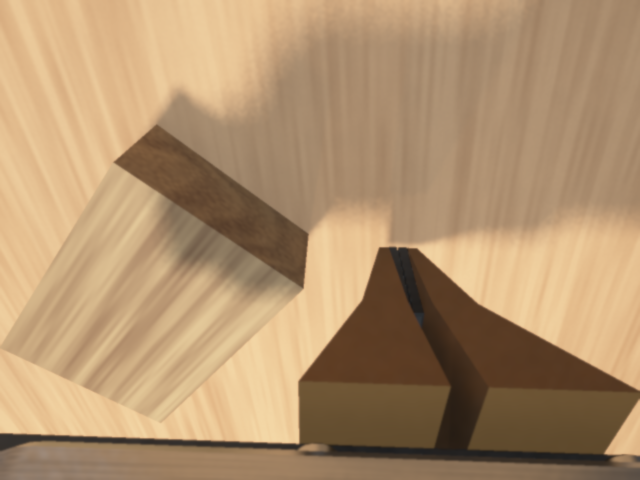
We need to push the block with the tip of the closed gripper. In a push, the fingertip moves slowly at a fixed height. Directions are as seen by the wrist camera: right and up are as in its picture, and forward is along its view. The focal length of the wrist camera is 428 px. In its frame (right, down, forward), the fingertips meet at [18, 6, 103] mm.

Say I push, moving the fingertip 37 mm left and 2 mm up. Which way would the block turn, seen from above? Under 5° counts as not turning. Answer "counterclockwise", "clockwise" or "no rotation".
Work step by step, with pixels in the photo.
The push goes from [394, 265] to [241, 255].
In the photo, it goes mostly left.
The center of mass is at [158, 289].
The push's line passes above the center of mass.
Pushing left, above the center of mass, turns it counterclockwise.
Answer: counterclockwise
